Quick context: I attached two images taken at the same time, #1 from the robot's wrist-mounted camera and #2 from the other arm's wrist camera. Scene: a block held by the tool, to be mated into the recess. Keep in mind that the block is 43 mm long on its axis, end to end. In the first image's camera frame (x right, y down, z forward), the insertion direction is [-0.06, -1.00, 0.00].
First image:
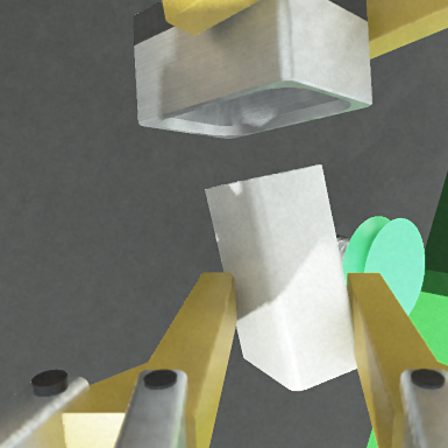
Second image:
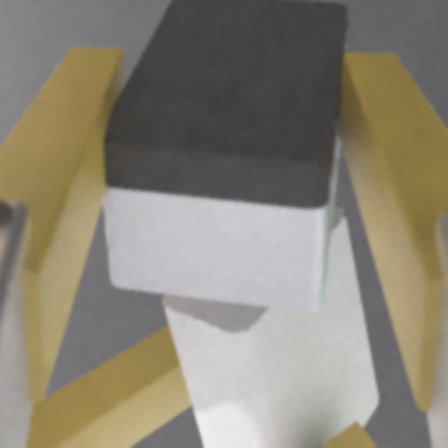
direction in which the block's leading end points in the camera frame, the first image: [-0.21, -0.97, -0.12]

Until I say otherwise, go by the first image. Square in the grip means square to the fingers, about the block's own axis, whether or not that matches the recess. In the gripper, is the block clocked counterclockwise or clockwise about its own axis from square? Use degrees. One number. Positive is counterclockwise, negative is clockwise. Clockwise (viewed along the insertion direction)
-25
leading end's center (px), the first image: (258, 177)
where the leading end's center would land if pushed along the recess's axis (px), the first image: (255, 118)
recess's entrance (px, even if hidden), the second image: (239, 195)

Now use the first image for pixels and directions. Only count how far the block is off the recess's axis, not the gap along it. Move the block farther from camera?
No

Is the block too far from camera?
Yes

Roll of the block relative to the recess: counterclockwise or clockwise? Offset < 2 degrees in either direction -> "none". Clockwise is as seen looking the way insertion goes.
counterclockwise
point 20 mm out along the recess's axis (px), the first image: (257, 208)
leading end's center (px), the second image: (257, 254)
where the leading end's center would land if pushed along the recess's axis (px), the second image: (257, 191)
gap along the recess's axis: 13.0 mm

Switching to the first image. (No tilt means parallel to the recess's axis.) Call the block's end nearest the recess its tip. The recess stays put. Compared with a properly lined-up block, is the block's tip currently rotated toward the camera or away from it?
The tip is rotated 7° toward the camera.
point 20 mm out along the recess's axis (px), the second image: (240, 291)

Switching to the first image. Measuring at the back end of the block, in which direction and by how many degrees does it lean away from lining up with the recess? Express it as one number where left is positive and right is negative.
-9°

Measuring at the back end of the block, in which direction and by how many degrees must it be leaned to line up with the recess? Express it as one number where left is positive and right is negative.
+9°
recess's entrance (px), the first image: (252, 115)
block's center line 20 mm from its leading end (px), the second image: (278, 347)
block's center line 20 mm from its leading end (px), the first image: (277, 264)

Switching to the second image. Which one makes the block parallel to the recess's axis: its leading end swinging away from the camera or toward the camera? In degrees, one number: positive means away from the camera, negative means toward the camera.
-4

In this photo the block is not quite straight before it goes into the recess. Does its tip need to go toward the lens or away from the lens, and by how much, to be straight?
Toward the lens, 4°
